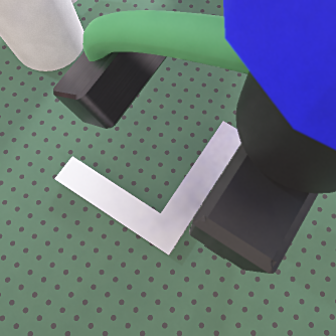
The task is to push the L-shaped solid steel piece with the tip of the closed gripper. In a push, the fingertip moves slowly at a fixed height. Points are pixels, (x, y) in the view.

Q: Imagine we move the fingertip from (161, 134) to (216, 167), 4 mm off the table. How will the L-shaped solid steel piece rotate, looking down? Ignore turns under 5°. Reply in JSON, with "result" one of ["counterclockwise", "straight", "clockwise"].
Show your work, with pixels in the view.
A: In the view, it goes mostly right.
The center of mass is at (160, 191).
The push's line passes above the center of mass.
Pushing right, above the center of mass, turns it clockwise.
Answer: {"result": "clockwise"}
